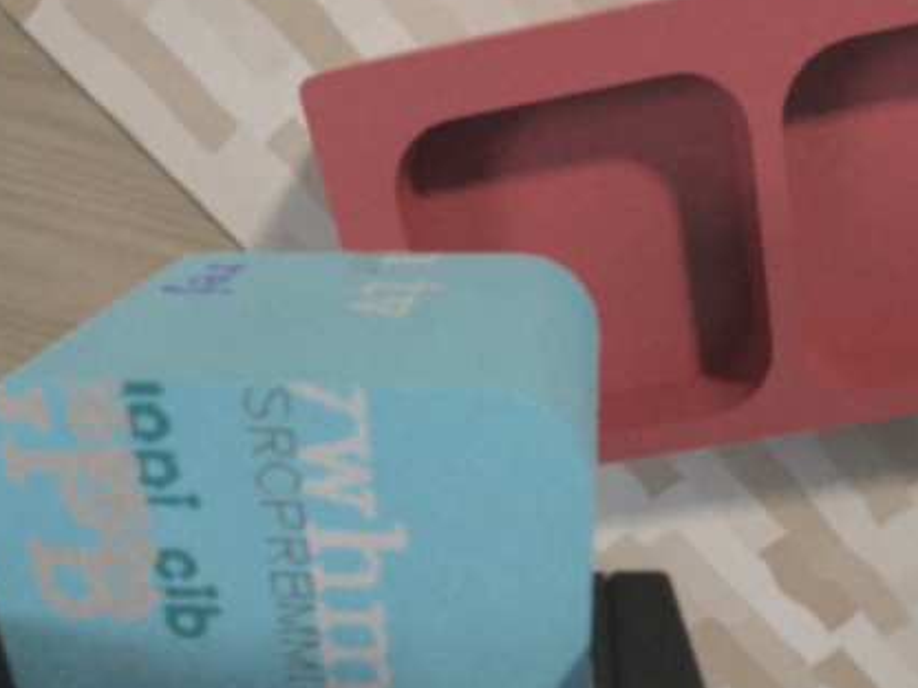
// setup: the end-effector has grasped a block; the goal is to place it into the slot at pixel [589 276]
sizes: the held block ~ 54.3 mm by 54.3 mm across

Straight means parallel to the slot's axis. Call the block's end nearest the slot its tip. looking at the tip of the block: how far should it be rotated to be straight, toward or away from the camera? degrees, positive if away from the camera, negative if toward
+2°
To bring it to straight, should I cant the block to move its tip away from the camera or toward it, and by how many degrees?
Tip away from the camera, 2°
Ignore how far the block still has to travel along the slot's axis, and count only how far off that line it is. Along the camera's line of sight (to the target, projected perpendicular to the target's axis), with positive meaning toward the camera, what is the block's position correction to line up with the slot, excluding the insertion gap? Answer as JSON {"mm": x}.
{"mm": 15}
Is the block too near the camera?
No
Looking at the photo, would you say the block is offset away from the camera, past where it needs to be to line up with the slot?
Yes
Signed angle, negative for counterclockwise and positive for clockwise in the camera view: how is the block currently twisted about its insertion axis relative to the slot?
11°
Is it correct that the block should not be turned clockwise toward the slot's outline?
Yes
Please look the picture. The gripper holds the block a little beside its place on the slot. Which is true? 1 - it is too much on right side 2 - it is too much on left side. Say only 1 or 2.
2
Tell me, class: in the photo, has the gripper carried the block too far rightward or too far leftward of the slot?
It has carried it too far leftward.
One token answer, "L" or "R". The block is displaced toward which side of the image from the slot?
L
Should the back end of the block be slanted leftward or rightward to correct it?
It should be slanted rightward.
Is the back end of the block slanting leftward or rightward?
It slants leftward.
